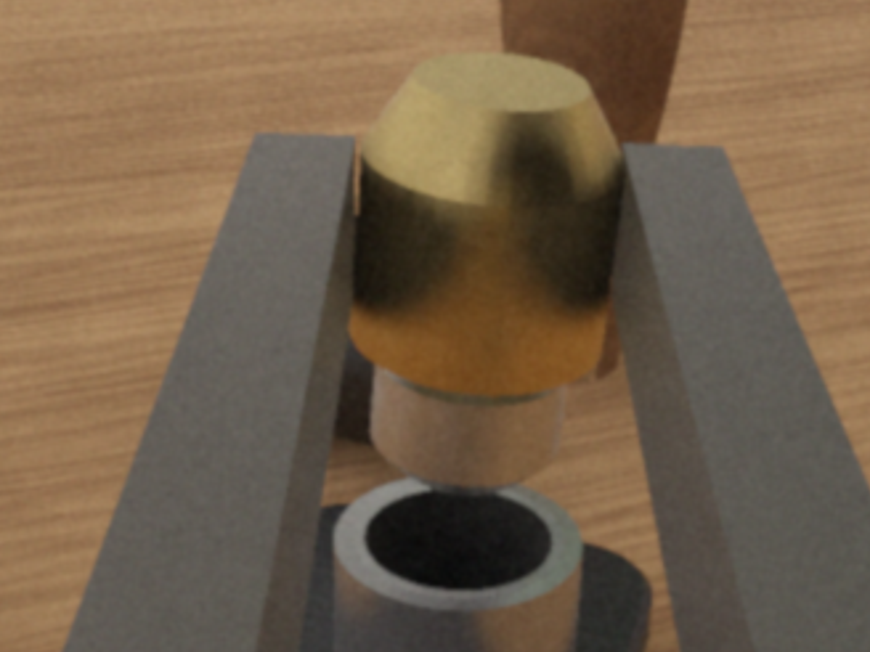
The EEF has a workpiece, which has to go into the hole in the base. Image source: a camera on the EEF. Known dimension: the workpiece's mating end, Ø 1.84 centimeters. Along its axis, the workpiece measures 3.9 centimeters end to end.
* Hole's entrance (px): (458, 537)
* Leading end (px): (462, 458)
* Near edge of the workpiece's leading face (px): (461, 494)
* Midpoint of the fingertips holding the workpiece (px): (486, 213)
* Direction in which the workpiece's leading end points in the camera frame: [-0.09, 0.90, 0.42]
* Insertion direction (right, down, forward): [-0.03, 0.92, 0.39]
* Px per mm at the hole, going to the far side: 5.5
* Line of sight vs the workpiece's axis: 58.4°
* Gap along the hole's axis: 9.0 mm
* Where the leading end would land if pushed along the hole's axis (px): (459, 537)
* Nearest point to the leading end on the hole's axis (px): (461, 458)
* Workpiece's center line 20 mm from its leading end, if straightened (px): (469, 271)
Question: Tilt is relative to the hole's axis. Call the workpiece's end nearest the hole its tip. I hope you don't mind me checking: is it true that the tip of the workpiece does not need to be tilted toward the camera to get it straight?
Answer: No
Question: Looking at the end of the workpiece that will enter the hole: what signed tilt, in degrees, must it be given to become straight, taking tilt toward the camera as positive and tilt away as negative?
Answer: 1.7°
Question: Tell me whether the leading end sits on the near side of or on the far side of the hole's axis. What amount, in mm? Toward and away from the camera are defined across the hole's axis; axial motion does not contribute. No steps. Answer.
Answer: 0.0 mm
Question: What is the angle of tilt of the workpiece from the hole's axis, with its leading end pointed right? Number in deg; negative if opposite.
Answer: -3.3
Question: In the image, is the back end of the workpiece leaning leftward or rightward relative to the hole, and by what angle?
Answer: Rightward, 3.3°
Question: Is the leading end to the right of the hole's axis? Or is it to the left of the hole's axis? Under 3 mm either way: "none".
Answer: none
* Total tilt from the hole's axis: 3.7°
